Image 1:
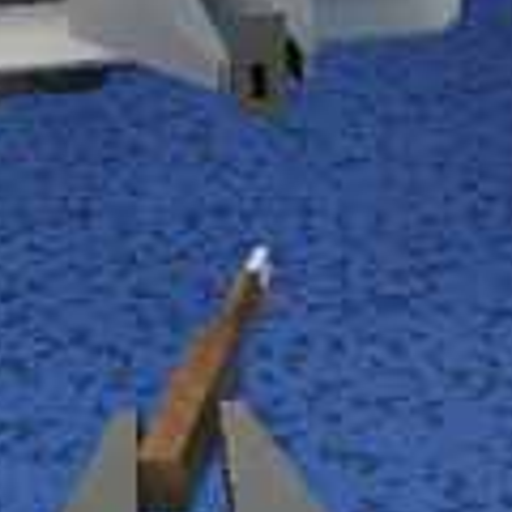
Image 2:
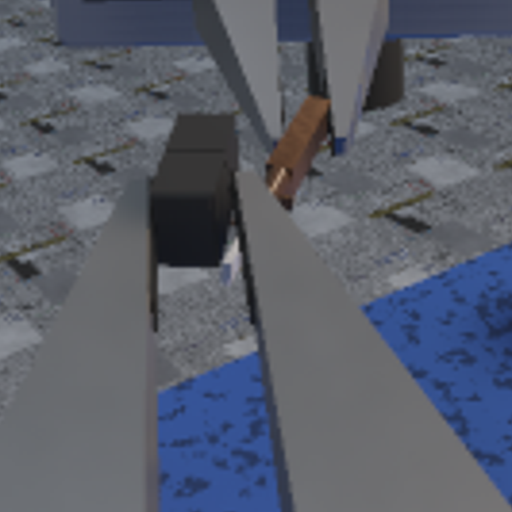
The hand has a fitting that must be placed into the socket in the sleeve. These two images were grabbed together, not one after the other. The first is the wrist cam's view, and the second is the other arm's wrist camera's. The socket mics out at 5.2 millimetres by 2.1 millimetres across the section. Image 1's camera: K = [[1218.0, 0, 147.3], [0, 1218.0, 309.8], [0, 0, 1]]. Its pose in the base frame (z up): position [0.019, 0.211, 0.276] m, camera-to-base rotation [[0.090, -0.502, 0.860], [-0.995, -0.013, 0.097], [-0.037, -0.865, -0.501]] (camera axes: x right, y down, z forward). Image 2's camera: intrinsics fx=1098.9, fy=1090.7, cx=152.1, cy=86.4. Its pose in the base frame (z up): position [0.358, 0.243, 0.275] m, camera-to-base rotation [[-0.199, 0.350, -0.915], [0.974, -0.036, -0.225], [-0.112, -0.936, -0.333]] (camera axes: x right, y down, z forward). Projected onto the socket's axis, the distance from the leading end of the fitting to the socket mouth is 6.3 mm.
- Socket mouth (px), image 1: (259, 82)
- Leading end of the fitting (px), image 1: (264, 258)
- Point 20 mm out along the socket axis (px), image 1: (257, 117)
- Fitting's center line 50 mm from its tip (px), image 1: (192, 419)
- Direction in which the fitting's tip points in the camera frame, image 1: [0.27, -0.45, 0.85]
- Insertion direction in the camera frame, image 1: [0.09, -0.43, 0.90]
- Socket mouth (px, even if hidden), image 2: (209, 147)
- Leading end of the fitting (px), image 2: (226, 274)
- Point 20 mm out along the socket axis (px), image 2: (226, 90)
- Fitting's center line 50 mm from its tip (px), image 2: (300, 145)
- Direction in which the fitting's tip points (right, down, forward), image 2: [-0.36, 0.39, -0.85]
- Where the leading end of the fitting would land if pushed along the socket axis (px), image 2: (221, 296)
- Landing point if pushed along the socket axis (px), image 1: (264, 244)
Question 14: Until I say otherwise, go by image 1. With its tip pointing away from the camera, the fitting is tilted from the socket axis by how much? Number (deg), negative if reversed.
-3
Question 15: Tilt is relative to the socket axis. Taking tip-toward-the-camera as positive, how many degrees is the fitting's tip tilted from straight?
3 degrees
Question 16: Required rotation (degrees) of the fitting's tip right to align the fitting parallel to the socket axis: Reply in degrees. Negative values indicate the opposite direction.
-10
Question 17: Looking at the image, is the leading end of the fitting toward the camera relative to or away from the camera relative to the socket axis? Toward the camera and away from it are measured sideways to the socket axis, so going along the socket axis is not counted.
Away
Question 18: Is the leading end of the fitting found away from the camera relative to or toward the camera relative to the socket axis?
Away
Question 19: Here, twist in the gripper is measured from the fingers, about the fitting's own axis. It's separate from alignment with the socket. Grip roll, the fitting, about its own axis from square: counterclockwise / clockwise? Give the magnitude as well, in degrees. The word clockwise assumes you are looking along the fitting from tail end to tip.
Can't tell exactly from this view: somewhere between 7° clockwise and 27° counterclockwise. A closer look or another angle would help.
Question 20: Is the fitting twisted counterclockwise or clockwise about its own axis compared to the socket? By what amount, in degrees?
Can't tell exactly from this view: somewhere between 9° clockwise and 26° counterclockwise. I'd look again from closer, or from another side.
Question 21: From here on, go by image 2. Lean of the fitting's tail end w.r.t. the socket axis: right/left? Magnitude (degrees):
Right, 10°
